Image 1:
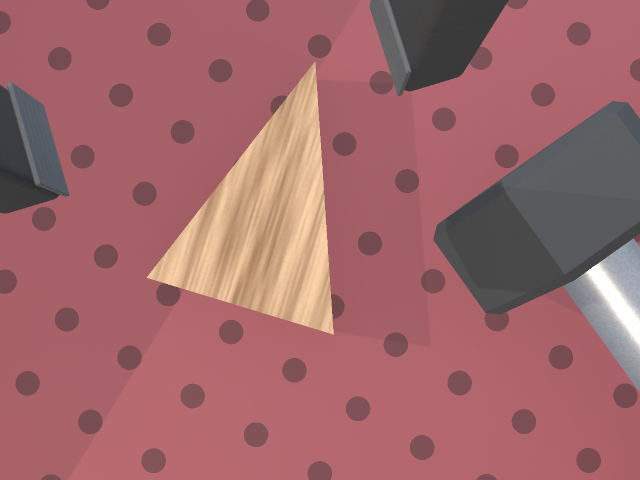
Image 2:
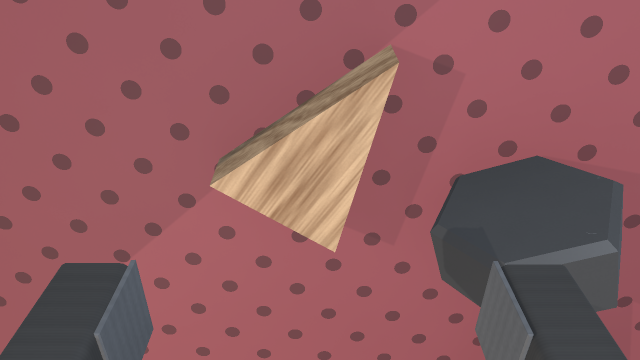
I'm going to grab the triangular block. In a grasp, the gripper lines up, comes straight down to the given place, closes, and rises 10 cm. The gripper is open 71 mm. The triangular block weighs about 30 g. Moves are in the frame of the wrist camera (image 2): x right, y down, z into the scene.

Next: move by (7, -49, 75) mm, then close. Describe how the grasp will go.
It's held firmly, and lifts cleanly.
